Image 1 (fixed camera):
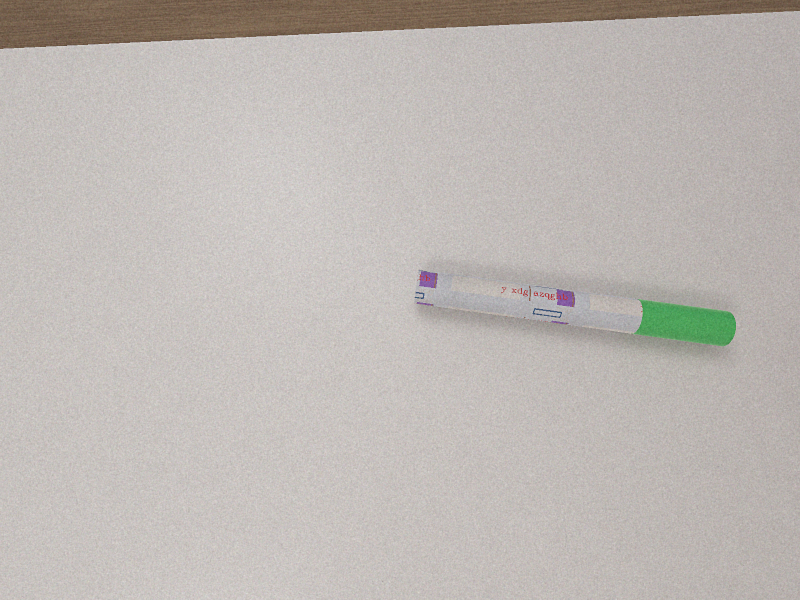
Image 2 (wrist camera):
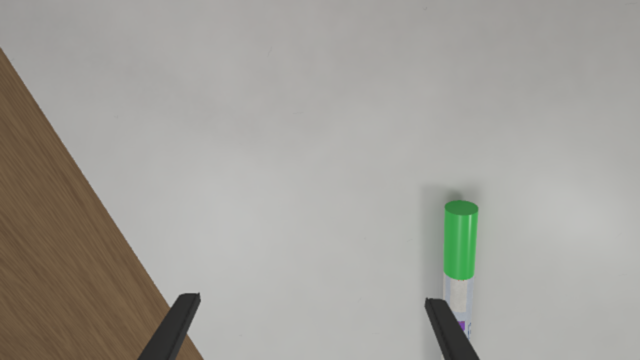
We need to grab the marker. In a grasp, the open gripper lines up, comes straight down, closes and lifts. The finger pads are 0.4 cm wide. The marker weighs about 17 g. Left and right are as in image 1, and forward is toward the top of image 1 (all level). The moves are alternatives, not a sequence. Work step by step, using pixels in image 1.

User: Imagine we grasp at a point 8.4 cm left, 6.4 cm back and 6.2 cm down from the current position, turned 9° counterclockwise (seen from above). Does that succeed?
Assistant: Open fingertips: [563, 398] and [572, 230]
Their height above the table: 0.6 cm
Way in: clear.
The fingers overlap it by 1.0 cm from their tips.
Width at the pads: 1.5 cm
Once gripped, the pads press on it head-on.
Weight: about 17 g
Center of mass: [568, 307], 0.1 cm horizontally from the middle of where it's gripped
The pads can hold that.
Answer: Yes.

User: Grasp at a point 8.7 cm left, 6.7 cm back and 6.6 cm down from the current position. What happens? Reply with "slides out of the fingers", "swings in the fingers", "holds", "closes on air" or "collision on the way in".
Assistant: Open fingertips: [539, 402] and [576, 242]
Their height above the table: 0.3 cm
Way in: clear.
The fingers overlap it by 1.4 cm from their tips.
Width at the pads: 1.6 cm
Once gripped, the pads press on it about 10° from head-on.
Weight: about 17 g
Center of mass: [568, 307], 0.2 cm horizontally from the middle of where it's gripped
The pads can hold that.
Answer: holds

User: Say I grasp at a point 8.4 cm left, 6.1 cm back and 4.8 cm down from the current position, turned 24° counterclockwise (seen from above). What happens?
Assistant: Open fingertips: [559, 212] and [599, 388]
Their height above the table: 2.0 cm
Way in: clear.
Between the pads: nothing. They close 0.4 cm short of it.
Answer: The fingers miss it, and close on air.
